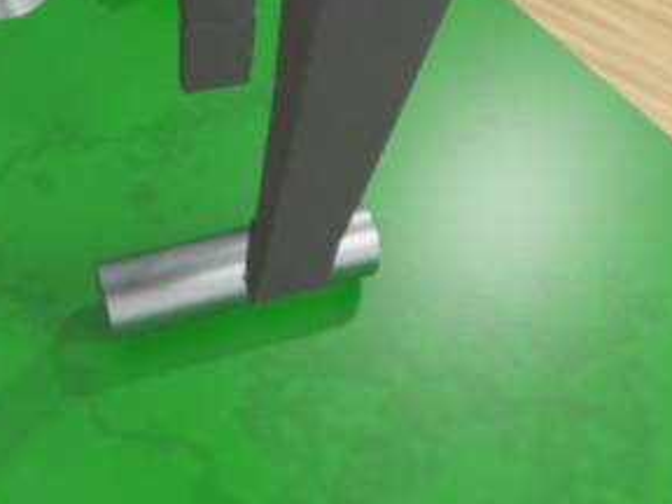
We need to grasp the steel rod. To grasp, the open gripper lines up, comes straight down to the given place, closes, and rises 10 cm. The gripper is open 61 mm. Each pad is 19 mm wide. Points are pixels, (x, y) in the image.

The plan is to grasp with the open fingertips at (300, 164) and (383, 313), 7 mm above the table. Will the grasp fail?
No.
